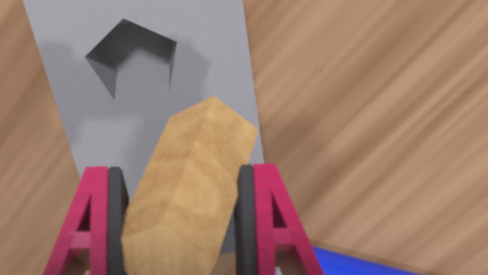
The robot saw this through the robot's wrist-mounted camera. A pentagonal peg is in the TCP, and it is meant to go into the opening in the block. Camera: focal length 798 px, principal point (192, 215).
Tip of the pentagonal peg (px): (213, 135)
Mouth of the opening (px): (133, 62)
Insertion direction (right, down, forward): [-0.02, -0.65, 0.76]
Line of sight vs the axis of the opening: 30°
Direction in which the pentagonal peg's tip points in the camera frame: [0.25, -0.66, 0.70]
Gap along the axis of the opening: 25 mm
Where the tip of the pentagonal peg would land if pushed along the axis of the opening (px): (208, 63)
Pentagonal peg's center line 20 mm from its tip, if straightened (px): (219, 209)

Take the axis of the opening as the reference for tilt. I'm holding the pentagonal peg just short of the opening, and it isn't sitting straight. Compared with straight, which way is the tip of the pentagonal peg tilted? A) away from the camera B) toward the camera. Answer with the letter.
B

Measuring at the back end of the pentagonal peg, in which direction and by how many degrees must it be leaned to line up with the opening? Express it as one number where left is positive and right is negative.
-16°

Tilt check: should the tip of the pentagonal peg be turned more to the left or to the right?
left

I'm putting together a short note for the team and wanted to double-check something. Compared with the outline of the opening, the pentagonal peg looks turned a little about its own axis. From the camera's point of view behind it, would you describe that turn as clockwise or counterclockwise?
Clockwise

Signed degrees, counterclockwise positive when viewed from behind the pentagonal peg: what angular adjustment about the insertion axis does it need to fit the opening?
+9
